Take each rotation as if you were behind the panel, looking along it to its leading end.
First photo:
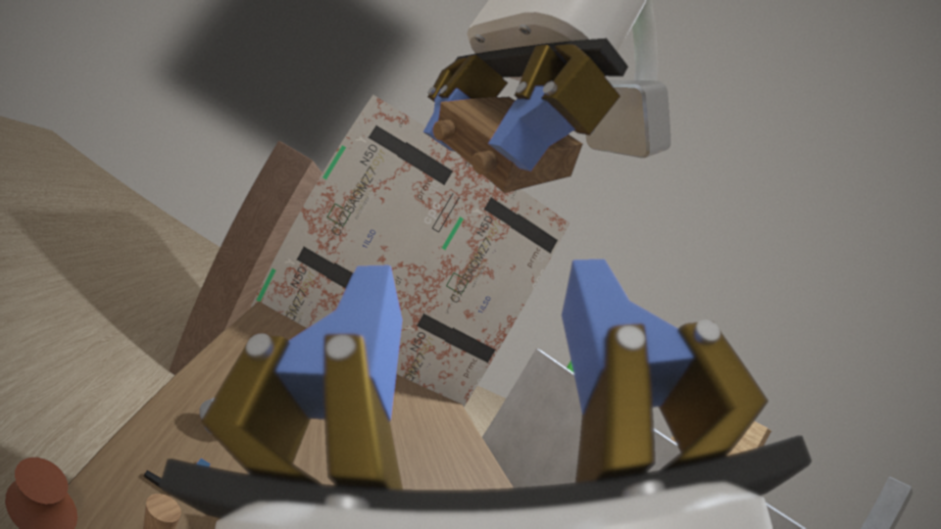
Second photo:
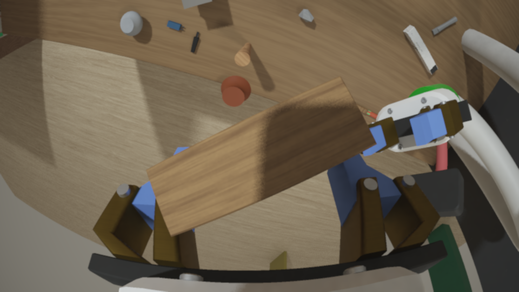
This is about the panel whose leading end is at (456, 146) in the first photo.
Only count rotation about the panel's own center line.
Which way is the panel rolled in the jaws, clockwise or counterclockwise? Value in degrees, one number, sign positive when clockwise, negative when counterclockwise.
-23

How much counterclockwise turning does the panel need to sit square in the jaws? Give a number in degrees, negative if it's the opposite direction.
-23
